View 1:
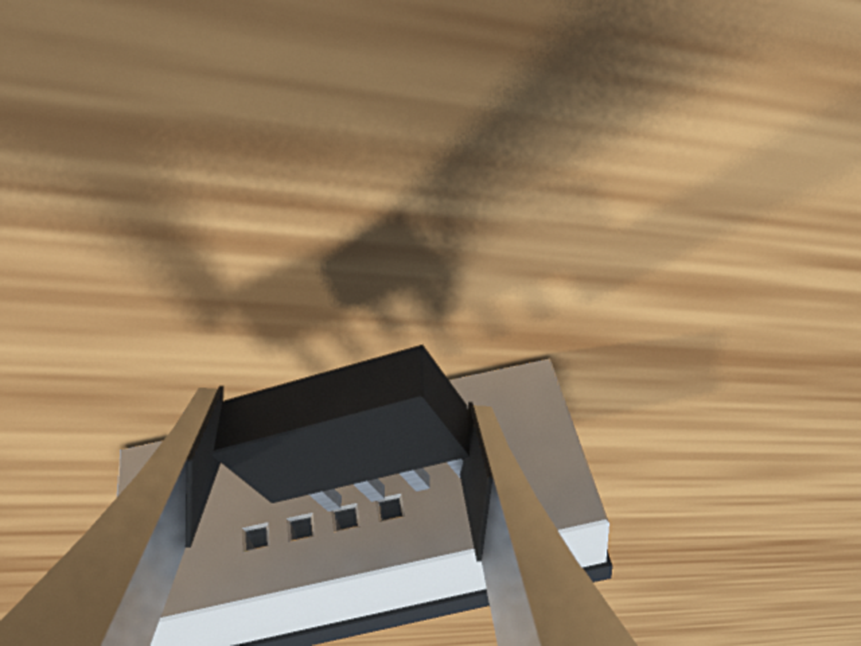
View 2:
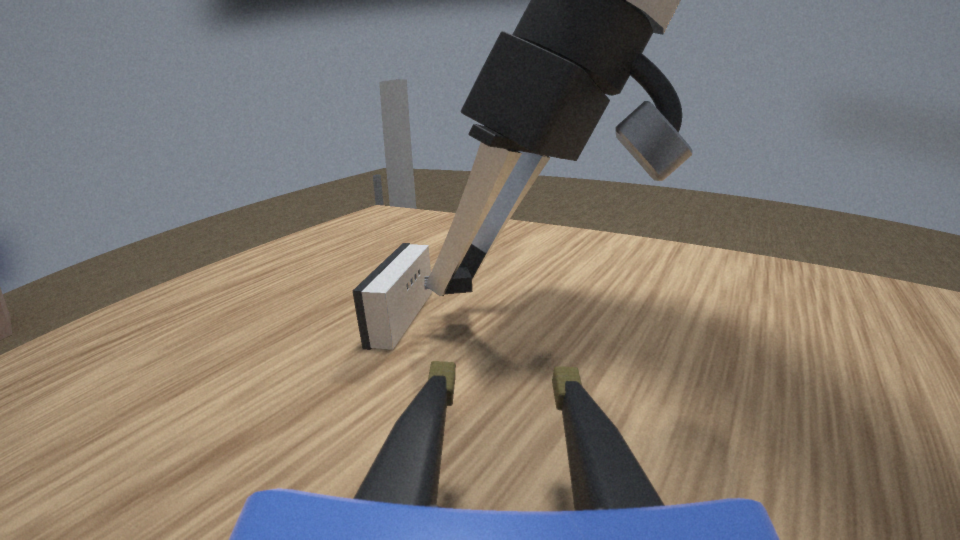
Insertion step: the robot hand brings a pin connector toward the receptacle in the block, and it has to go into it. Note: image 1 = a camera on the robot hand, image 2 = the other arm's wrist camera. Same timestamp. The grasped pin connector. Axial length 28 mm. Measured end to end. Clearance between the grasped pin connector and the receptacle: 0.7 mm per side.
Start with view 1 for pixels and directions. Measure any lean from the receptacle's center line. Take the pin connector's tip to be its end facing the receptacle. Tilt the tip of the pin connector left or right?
Left

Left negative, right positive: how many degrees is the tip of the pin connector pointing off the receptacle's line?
17°

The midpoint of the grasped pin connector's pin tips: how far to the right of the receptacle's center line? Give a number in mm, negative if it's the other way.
14.0

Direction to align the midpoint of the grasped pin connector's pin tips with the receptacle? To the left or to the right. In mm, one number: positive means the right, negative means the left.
-14.0

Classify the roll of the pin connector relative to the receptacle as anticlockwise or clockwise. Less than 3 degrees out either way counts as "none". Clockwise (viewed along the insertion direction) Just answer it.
Clockwise

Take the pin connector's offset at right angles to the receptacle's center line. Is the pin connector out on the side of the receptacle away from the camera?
No
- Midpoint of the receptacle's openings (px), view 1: (323, 522)
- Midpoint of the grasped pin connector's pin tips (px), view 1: (400, 488)
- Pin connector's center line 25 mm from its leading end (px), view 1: (325, 411)
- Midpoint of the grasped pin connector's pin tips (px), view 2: (424, 282)
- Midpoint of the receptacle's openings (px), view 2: (413, 279)
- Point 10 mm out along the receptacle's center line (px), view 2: (428, 279)
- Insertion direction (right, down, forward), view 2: [-0.98, -0.02, 0.19]
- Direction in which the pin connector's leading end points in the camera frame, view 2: [-0.99, 0.08, -0.09]
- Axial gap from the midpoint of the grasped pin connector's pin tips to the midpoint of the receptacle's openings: 12.4 mm
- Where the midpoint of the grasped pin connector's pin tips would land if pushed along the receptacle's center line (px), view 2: (405, 282)
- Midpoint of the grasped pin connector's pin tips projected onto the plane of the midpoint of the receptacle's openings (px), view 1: (410, 525)

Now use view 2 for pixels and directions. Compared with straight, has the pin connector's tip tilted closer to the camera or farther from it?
Closer to the camera.

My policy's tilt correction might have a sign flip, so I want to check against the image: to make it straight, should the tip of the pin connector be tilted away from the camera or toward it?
The tip should be tilted away from the camera.

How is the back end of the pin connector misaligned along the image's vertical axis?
Tilted up

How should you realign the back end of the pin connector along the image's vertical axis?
Tilt it down
